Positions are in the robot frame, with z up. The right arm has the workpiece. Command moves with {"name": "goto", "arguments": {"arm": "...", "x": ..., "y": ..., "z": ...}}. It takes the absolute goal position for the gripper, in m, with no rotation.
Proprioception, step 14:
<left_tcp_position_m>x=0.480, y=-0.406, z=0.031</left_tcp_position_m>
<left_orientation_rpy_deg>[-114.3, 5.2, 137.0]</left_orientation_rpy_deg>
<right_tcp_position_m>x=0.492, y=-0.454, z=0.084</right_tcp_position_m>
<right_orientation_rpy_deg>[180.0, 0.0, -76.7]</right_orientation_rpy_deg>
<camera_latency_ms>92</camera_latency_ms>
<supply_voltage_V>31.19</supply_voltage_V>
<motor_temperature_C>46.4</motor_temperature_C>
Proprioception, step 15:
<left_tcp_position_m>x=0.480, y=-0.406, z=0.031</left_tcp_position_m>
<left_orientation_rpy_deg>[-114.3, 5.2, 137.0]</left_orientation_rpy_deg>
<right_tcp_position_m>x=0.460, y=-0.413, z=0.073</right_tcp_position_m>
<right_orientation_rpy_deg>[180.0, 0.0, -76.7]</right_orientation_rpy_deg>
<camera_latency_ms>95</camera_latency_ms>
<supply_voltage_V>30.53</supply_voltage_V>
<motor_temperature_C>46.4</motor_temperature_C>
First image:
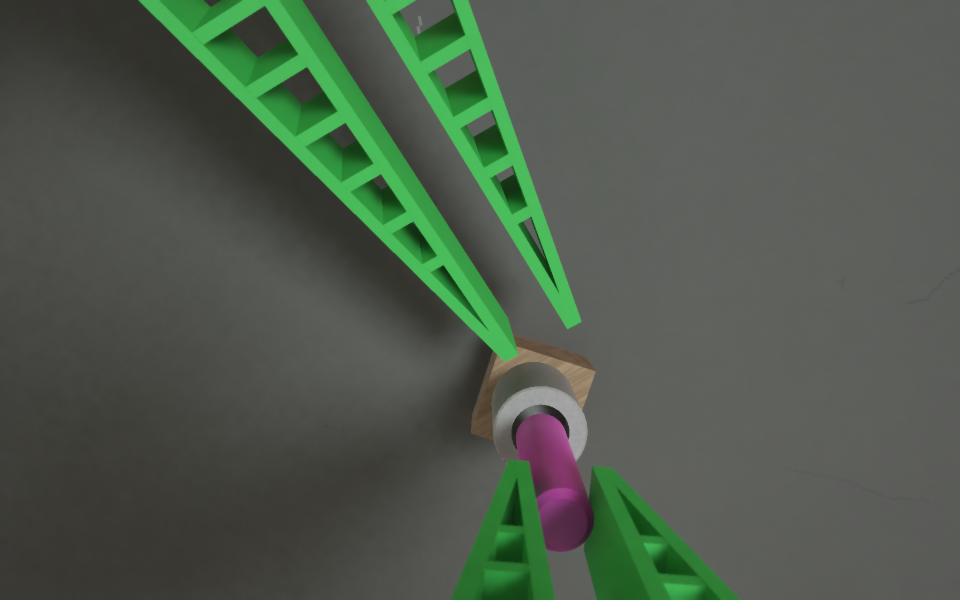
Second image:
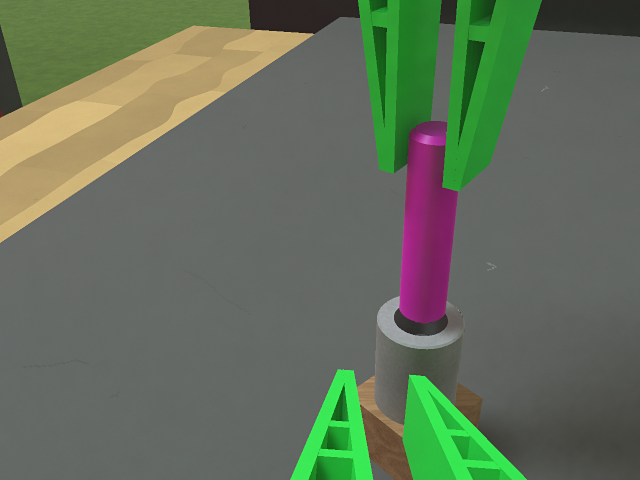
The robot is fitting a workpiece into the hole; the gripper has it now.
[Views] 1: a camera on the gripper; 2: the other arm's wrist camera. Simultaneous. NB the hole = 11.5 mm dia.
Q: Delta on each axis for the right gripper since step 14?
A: x=-0.032, y=0.041, z=-0.011
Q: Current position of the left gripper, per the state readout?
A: x=0.480, y=-0.406, z=0.031
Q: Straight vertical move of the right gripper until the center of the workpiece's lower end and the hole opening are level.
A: {"name": "goto", "arguments": {"arm": "right", "x": 0.460, "y": -0.413, "z": 0.071}}
